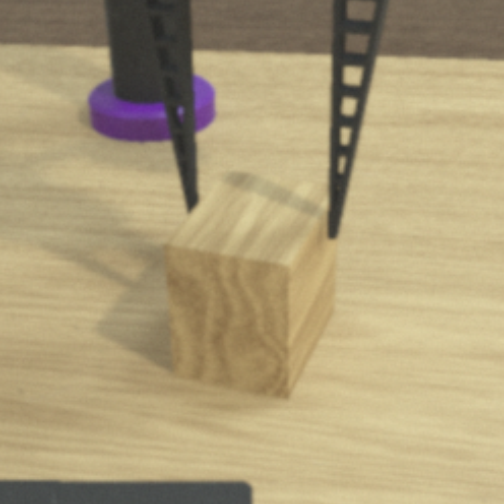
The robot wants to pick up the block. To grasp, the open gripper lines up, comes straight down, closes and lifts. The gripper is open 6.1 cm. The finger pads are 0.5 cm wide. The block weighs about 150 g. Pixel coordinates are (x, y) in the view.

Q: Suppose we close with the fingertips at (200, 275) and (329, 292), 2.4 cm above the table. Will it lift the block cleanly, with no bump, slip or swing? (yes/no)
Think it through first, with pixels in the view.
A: Way in: clear.
The fingers overlap it by 4.3 cm from their tips.
Width at the pads: 5.3 cm
Once gripped, the pads press on it head-on.
Weight: about 150 g
Center of mass: (256, 280), 1.2 cm horizontally from the middle of where it's gripped
The pads can hold that.
Answer: yes
